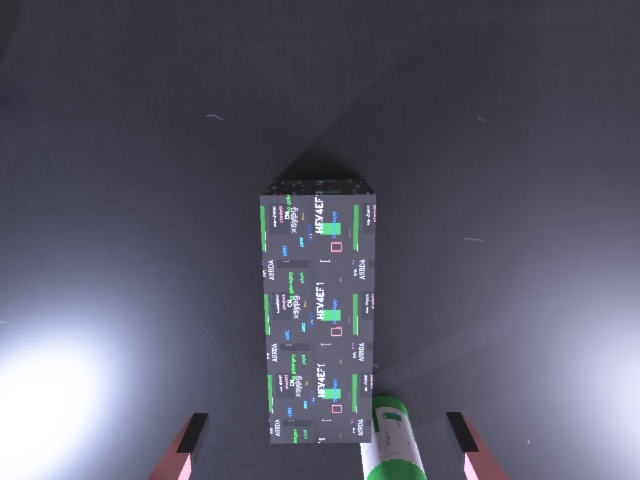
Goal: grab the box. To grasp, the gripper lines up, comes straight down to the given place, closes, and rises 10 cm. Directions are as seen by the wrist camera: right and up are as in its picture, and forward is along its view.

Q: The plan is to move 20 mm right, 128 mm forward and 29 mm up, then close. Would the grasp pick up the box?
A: No

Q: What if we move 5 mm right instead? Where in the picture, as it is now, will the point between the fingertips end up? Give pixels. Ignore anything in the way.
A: (339, 419)

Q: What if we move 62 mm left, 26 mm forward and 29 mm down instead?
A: (189, 461)
